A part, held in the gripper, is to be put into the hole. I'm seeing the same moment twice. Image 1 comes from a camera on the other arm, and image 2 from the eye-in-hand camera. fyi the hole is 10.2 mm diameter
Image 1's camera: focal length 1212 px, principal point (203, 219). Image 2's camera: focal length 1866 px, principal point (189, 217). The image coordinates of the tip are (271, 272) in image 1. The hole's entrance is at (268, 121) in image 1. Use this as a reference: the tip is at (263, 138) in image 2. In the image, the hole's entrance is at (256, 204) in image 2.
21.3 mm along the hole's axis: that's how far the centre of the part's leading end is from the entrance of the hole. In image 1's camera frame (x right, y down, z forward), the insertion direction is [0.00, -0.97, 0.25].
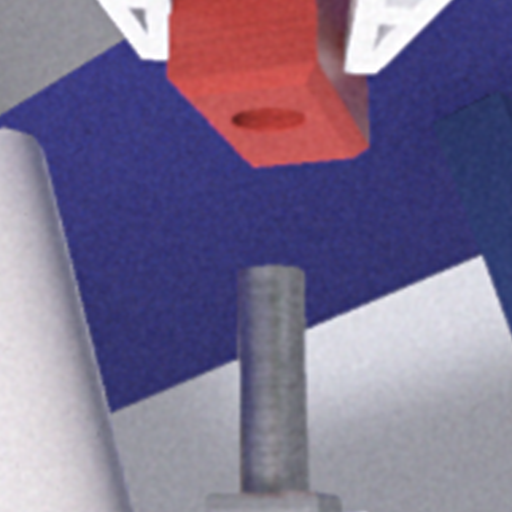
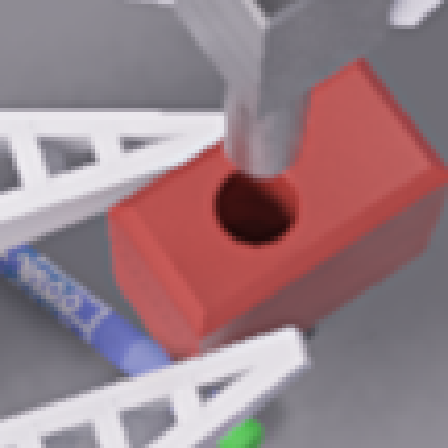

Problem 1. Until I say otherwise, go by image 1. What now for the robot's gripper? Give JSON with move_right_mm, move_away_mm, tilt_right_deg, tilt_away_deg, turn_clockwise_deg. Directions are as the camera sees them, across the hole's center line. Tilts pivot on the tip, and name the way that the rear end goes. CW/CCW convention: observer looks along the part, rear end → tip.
{"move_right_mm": 0.0, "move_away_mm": 0.0, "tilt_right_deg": 0, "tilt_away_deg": 0, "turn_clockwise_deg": 0}
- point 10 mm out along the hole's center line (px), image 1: (269, 191)
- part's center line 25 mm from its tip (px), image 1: (274, 463)
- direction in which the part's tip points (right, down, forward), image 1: [0.00, -0.97, 0.25]
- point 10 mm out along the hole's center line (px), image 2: (259, 175)
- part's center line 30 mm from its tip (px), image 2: (276, 19)
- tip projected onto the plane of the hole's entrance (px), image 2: (256, 204)
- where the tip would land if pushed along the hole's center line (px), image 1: (268, 121)
